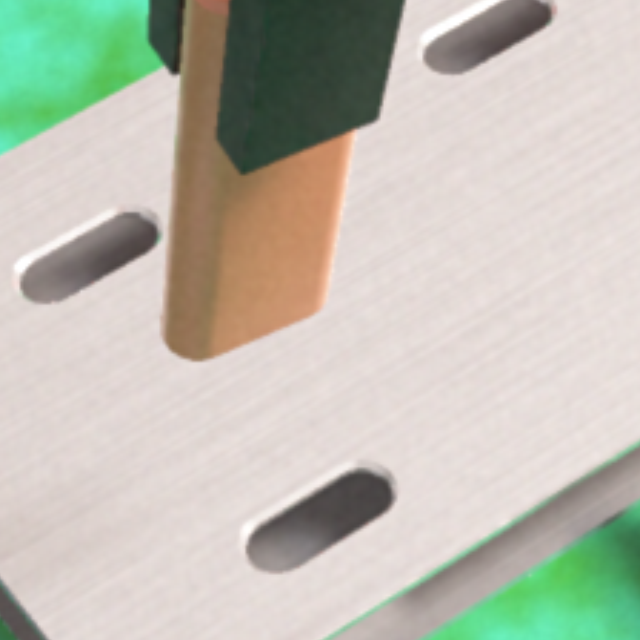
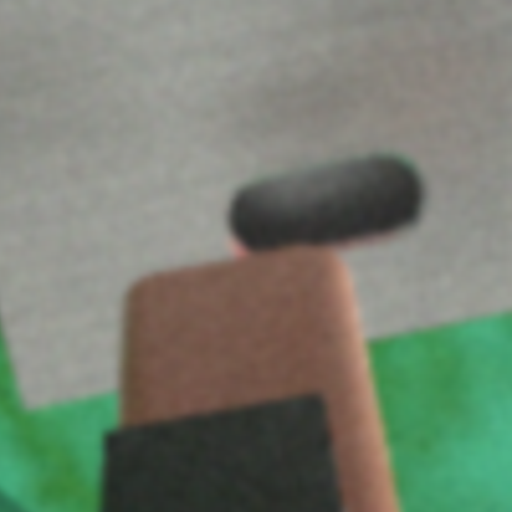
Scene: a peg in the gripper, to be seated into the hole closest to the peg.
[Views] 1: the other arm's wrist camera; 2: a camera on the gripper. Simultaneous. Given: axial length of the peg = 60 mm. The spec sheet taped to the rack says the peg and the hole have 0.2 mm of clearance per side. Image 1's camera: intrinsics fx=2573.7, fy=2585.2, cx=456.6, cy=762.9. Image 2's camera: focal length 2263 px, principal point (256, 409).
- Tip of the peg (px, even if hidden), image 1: (244, 314)
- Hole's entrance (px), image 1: (318, 516)
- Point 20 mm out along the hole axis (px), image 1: (306, 423)
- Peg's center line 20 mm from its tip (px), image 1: (257, 209)
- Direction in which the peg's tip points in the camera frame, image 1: [-0.15, 0.44, 0.89]
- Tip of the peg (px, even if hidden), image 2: (235, 297)
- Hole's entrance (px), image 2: (323, 208)
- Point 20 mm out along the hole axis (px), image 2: (309, 255)
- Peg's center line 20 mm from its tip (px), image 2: (243, 391)
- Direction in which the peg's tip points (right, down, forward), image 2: [-0.04, -0.45, 0.89]
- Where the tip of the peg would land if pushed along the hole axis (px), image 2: (276, 193)
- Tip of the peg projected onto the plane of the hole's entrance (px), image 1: (277, 520)
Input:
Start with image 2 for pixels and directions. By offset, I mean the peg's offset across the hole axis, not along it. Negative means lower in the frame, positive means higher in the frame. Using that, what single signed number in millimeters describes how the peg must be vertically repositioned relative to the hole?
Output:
-2 mm
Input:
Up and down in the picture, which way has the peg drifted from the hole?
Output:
Up
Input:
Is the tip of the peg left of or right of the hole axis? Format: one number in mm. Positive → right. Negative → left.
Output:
-5
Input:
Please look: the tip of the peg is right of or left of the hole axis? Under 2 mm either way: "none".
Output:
Left
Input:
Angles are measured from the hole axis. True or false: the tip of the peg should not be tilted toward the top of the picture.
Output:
True
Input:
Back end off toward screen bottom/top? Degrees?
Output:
Toward screen bottom, 8°
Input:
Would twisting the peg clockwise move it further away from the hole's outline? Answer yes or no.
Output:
Yes
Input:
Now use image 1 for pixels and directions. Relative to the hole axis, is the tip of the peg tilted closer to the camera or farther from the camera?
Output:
Farther
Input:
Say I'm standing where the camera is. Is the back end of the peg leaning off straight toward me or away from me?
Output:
Toward
